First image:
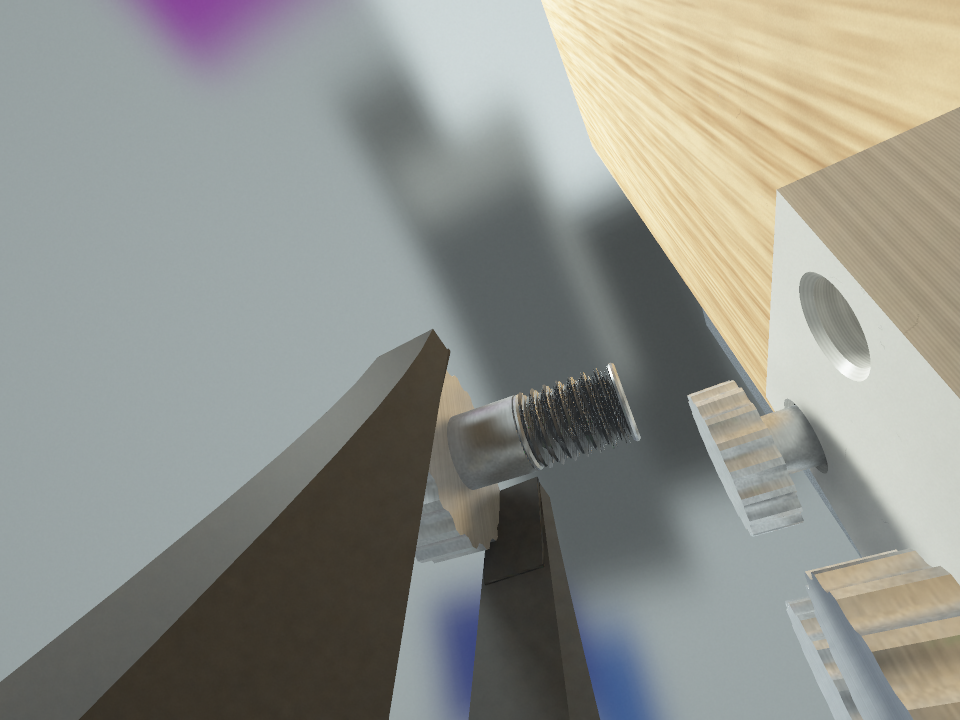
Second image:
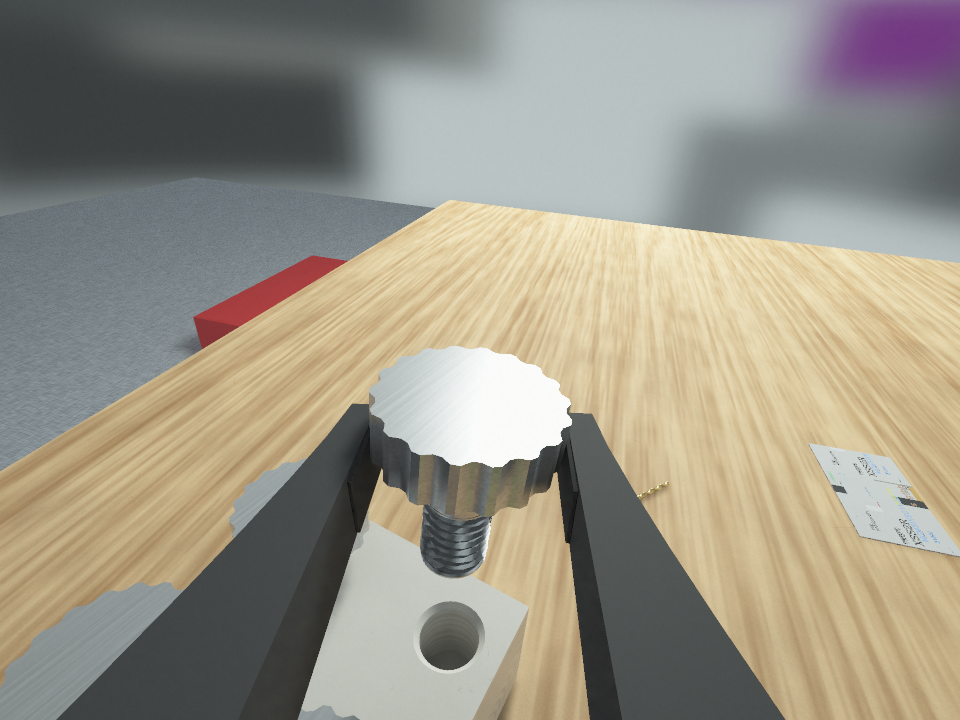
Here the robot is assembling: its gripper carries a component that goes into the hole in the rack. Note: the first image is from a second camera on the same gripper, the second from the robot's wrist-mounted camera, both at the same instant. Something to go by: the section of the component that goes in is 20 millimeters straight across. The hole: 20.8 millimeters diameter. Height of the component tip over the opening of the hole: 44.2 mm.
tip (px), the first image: [627, 400]
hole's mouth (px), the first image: [831, 326]
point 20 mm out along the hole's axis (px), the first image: [733, 362]
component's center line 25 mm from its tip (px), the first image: [527, 432]
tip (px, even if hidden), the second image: [452, 550]
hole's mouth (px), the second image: [449, 635]
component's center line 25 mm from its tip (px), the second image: [460, 491]
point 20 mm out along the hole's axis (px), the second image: [450, 600]
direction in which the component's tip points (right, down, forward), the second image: [-0.12, 0.85, 0.51]
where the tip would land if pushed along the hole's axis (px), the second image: [449, 634]
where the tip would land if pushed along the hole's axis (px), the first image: [830, 325]

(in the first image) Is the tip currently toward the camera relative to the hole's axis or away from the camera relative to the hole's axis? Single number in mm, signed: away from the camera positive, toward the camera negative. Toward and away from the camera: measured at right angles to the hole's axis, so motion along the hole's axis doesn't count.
0.2

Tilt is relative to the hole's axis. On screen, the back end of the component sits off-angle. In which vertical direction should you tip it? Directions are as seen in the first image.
Down

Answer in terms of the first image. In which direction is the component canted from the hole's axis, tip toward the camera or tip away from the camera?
away

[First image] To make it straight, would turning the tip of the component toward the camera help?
Yes

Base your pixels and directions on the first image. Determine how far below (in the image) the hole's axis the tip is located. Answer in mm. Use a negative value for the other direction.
-0.2
